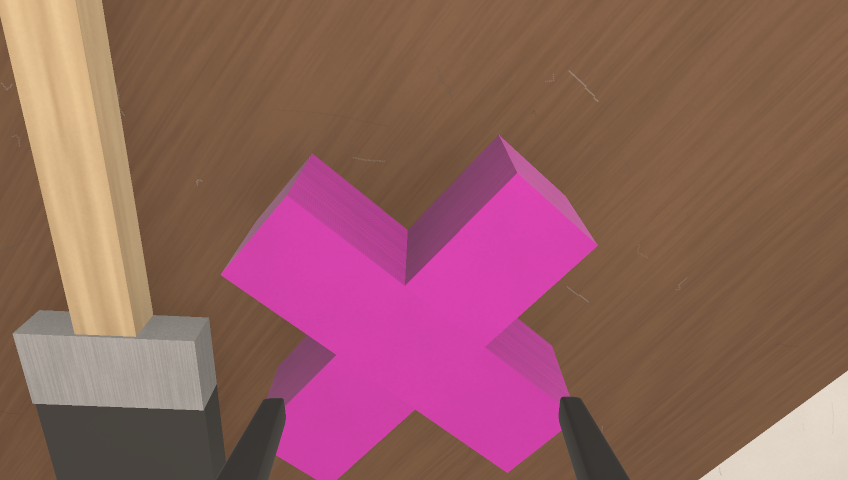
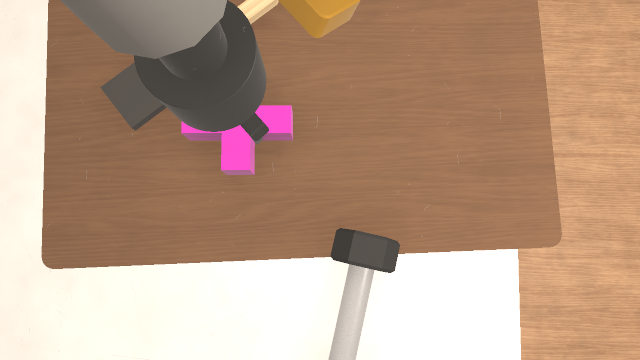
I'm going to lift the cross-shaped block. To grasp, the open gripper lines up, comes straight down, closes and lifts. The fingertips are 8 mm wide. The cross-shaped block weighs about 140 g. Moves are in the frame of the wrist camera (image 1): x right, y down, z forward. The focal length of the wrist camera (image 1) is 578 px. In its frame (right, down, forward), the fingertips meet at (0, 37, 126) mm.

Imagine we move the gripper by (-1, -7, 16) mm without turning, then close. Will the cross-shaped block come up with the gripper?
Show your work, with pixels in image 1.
Open fingertips: (296, 360) and (539, 359)
Their height above the table: 39 mm
Way in: clear.
Between the pads: nothing. They close 5 mm short of it.
Answer: No

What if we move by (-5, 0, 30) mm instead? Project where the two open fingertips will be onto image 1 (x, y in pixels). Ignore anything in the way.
(293, 375) and (514, 375)

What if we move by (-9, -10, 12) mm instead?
(259, 350) and (510, 349)

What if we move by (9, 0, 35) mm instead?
(346, 372) and (561, 371)
